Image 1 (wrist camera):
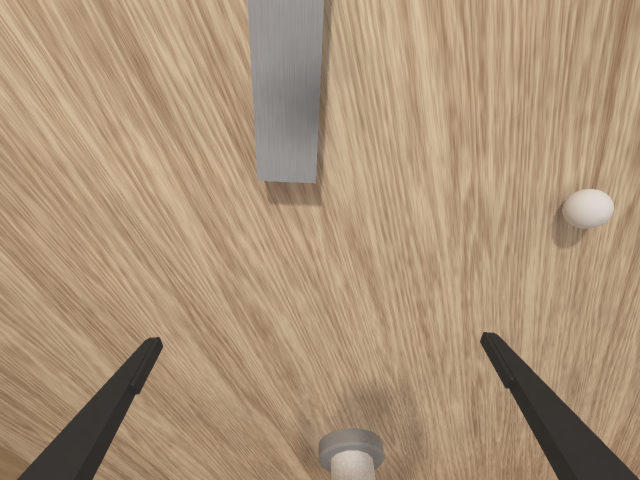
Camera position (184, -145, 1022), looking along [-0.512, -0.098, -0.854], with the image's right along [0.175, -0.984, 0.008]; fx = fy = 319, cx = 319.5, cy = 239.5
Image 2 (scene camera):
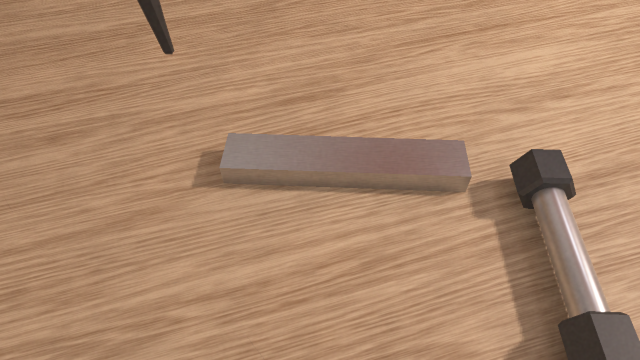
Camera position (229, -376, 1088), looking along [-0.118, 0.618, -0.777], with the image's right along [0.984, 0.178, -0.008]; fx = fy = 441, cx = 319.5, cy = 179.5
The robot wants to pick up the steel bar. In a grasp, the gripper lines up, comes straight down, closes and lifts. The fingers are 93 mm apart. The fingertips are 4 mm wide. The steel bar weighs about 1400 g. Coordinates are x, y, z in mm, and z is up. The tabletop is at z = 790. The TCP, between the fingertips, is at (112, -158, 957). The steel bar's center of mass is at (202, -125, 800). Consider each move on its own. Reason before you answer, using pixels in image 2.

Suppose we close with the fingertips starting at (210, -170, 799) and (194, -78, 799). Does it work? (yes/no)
Open fingertips: (346, 205) and (343, 124)
Their height above the table: 9 mm
Way in: clear.
The fingers overlap it by 11 mm from their tips.
Width at the pads: 40 mm
Once gripped, the pads press on it head-on.
Weight: about 1400 g
Center of mass: (344, 161), 2 mm horizontally from the middle of where it's gripped
The pads can hold that.
Answer: yes

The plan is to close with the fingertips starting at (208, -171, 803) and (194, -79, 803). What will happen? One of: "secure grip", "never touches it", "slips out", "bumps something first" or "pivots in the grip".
Open fingertips: (342, 203) and (342, 122)
Their height above the table: 13 mm
Way in: clear.
The fingers overlap it by 8 mm from their tips.
Width at the pads: 40 mm
Once gripped, the pads press on it head-on.
Weight: about 1400 g
Center of mass: (344, 161), 1 mm horizontally from the middle of where it's gripped
The pads can hold that.
Answer: secure grip

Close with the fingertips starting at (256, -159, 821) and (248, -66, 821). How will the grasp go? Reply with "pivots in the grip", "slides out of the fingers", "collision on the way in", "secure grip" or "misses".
Open fingertips: (407, 186) and (405, 105)
Their height above the table: 31 mm
Way in: clear.
Between the pads: nothing. They close 10 mm short of it.
Answer: misses

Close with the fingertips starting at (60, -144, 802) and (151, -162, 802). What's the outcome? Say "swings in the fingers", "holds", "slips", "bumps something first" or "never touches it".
Open fingertips: (179, 155) and (276, 185)
Their height above the table: 12 mm
Way in: clear.
The fingers overlap it by 8 mm from their tips.
They meet a corner or a slope.
That's too steep for friction to hold.
Answer: slips

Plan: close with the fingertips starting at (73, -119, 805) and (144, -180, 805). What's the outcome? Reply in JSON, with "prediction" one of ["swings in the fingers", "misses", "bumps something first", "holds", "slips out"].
Open fingertips: (203, 135) and (261, 200)
Their height above the table: 15 mm
Way in: clear.
The fingers overlap it by 6 mm from their tips.
They meet a corner or a slope.
That's too steep for friction to hold.
Answer: {"prediction": "slips out"}

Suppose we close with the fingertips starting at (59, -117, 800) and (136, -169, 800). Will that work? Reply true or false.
Open fingertips: (190, 136) and (256, 191)
Their height above the table: 10 mm
Way in: clear.
The fingers overlap it by 11 mm from their tips.
They meet a corner or a slope.
That's too steep for friction to hold.
Answer: false

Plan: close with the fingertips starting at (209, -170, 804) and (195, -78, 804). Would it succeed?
Open fingertips: (344, 202) and (344, 121)
Their height above the table: 14 mm
Way in: clear.
The fingers overlap it by 6 mm from their tips.
Width at the pads: 40 mm
Once gripped, the pads press on it head-on.
Weight: about 1400 g
Center of mass: (344, 161), 1 mm horizontally from the middle of where it's gripped
The pads can hold that.
Answer: Yes
